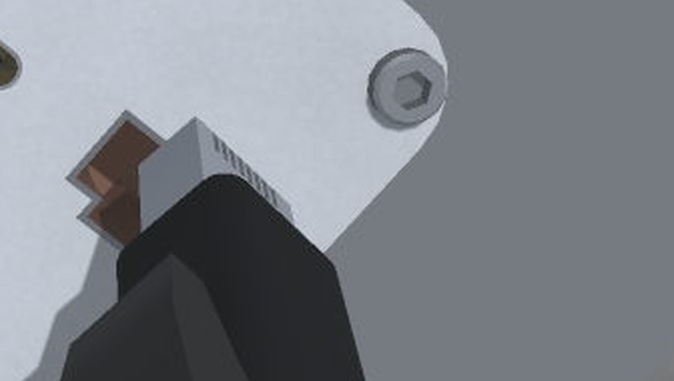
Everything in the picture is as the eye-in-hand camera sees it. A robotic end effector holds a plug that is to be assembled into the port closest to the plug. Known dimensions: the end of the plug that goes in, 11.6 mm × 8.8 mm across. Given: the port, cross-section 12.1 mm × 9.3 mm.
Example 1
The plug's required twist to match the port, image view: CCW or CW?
CCW
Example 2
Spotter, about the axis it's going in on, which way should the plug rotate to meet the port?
Counterclockwise
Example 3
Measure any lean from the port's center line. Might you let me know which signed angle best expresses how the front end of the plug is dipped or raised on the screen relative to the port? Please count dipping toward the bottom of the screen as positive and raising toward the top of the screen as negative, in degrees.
-6.1°
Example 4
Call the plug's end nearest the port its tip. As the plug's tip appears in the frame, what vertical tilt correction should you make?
Tip tilted down
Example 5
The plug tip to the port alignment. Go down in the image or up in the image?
Down
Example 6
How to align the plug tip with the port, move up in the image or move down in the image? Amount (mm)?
3.8 mm down
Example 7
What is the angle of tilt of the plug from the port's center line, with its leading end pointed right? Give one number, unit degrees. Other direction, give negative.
9.5
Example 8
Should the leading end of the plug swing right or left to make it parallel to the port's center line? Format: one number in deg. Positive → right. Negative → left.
-9.5
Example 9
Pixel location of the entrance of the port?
(150,187)
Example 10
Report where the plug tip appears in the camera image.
(214,183)
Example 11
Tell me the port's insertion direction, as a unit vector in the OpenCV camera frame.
[-0.06, -0.29, 0.95]
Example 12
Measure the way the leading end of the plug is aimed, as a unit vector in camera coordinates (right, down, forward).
[0.10, -0.39, 0.91]
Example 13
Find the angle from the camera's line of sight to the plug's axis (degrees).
25.8
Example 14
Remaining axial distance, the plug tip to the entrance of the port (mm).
9.9 mm
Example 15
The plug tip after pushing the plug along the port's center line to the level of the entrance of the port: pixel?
(188,147)
